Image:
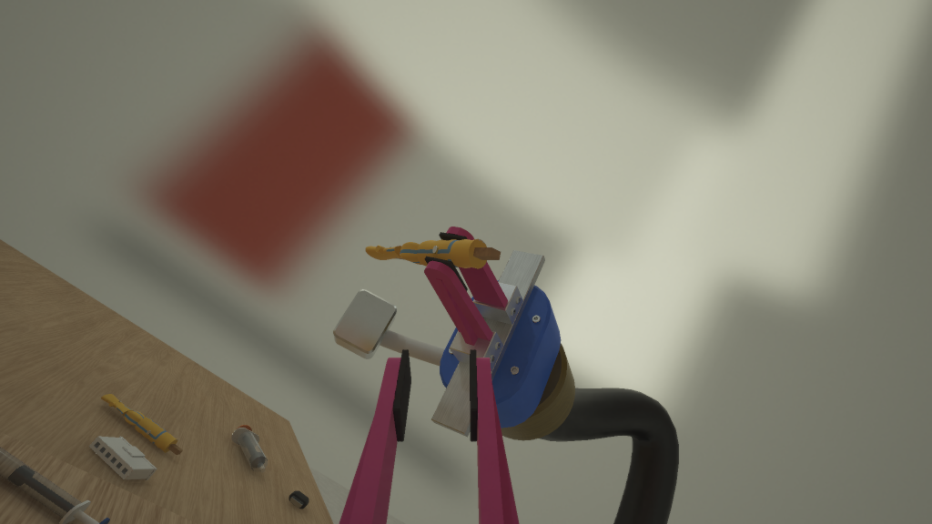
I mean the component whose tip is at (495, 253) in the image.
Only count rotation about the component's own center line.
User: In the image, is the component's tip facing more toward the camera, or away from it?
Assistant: Toward
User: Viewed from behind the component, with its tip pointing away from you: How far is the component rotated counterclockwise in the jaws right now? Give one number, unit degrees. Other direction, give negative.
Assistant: -22
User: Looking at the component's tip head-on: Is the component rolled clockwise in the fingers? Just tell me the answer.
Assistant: No
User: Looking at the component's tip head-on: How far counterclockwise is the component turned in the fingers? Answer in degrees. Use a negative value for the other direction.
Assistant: +22
